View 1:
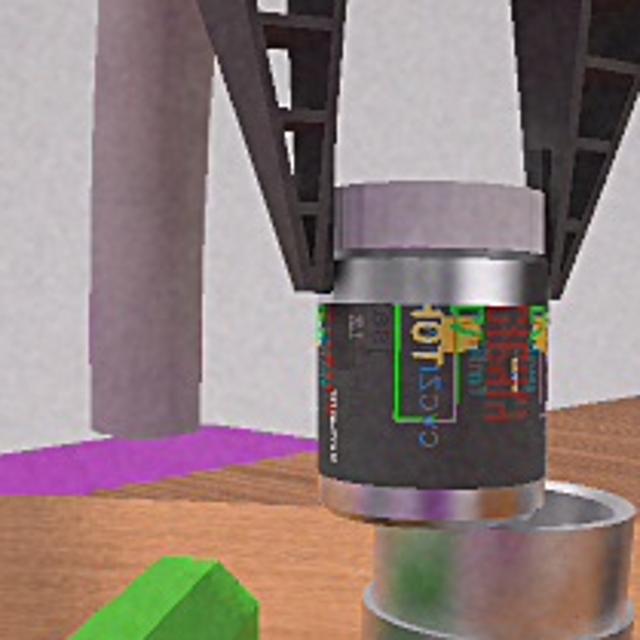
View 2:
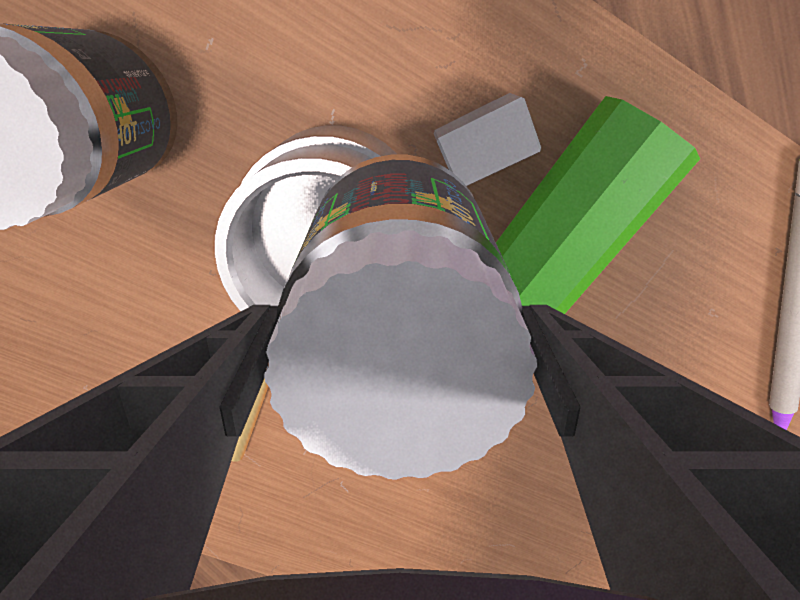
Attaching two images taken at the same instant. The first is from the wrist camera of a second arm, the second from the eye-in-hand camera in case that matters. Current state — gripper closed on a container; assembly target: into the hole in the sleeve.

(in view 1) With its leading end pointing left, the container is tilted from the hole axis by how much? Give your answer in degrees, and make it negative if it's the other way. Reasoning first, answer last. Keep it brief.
Leading end at (430, 508)
50 mm back along its center line: (433, 259)
If it were straight, that would be at (439, 259)
The difference has a component of 6.8 px left
At about 5.09 px/mm, that's 6.8 / 5.09 = 1.3 mm
Its tail end leans asin(1.3 / 50) = 1° that way, so its leading end points right
Final answer: -1
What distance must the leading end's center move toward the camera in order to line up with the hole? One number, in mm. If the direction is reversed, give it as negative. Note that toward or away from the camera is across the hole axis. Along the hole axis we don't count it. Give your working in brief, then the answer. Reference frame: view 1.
View 1: leading end at (430, 508), hole at (505, 499)
View 2: leading end at (398, 237), hole at (317, 262)
Let g be the gap along the axis, d the offset away from view 1's camera, and s the offset to the right in view 1
s ≈ -15.6 mm
In view 1 it looks -2.8 mm out along the axis: 0.98 g + 0.2 d + 0.01 s = -2.8
In view 2 it looks -14.3 mm out along the axis: 0.41 g + 0.9 d - 0.12 s = -14.3
Solving: g = 1.1 mm, d = -18.5 mm
Final answer: -18.5
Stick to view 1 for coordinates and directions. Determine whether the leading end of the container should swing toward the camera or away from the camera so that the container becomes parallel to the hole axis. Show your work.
If it were straight, the container would be seen about 78° from end-on
It's seen about 79° from end-on
Its tail end leans 79 - 78 = 1° away from the camera, so its leading end points toward the camera
Final answer: Away
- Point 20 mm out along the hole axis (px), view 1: (510, 407)
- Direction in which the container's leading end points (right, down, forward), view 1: [0.01, 0.98, 0.22]
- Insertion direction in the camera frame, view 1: [-0.02, 0.97, 0.25]
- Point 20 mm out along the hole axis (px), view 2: (305, 293)
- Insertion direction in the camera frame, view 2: [0.00, -0.45, 0.89]
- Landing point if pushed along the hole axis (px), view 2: (398, 236)
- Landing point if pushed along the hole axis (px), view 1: (430, 512)
